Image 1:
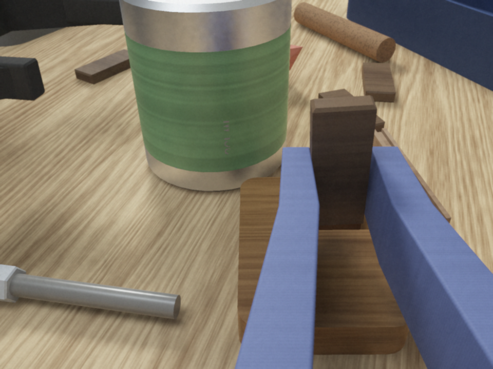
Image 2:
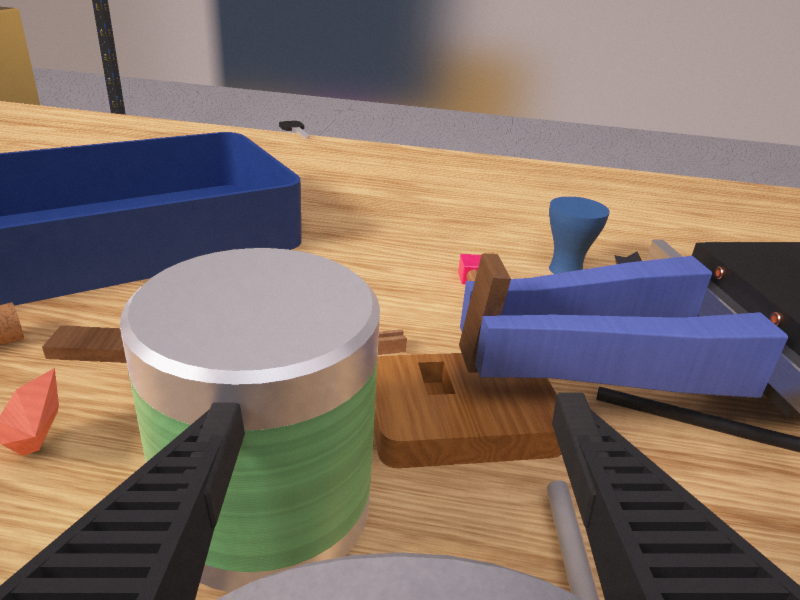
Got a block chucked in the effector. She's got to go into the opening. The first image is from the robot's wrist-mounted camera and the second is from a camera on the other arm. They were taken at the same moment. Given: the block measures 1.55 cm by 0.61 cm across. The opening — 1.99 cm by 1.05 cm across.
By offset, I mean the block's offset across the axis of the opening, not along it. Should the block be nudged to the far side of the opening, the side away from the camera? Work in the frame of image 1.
Yes

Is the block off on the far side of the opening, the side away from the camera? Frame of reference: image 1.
No

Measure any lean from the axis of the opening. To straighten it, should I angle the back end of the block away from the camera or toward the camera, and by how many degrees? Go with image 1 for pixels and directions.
Away from the camera, 5 degrees

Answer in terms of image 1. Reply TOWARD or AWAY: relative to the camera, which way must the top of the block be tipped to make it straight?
AWAY

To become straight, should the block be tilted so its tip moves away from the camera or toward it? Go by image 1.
It should be tilted so its tip moves toward the camera.

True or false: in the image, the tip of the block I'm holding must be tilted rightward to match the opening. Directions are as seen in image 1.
False

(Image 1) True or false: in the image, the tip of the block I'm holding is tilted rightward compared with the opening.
True
